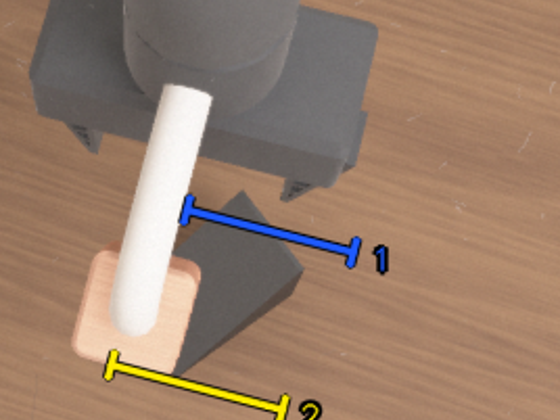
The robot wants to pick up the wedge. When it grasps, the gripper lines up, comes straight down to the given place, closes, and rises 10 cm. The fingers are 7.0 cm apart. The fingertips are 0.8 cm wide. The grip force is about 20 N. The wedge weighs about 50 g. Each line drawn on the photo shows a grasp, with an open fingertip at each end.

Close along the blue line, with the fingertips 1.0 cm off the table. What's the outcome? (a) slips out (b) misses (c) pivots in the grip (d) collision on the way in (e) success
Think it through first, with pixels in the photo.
Open fingertips: (187, 210) and (353, 252)
Way in: clear.
The fingers overlap it by 3.4 cm from their tips.
They meet a corner or a slope.
That's too steep for friction to hold.
Answer: a
